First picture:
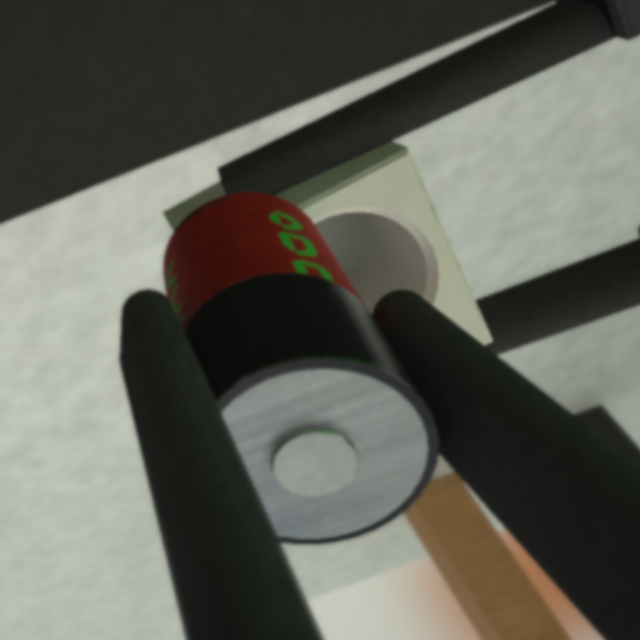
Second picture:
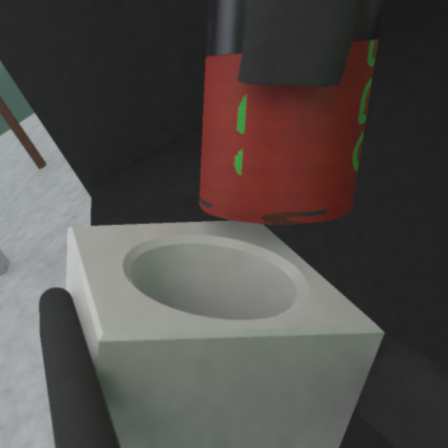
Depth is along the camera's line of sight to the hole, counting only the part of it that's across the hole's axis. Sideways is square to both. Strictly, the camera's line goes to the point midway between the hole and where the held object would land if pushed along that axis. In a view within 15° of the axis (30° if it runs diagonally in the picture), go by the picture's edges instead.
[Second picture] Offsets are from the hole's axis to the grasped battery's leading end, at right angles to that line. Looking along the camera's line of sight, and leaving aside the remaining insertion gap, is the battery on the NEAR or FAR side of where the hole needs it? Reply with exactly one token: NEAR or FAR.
FAR
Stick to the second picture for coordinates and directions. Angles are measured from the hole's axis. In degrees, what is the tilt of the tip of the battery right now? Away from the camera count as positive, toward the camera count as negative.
-6°
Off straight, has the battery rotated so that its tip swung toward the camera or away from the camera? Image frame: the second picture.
Toward the camera
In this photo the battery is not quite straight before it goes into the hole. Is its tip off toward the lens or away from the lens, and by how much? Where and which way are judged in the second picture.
Toward the lens, 6°
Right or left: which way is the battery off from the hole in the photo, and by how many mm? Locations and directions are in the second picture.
Right, 9.8 mm
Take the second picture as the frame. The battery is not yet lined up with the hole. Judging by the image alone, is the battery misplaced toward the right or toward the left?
Toward the right
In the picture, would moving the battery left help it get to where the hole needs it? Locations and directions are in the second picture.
Yes
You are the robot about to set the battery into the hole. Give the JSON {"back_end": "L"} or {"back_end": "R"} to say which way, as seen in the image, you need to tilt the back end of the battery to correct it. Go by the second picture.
{"back_end": "R"}
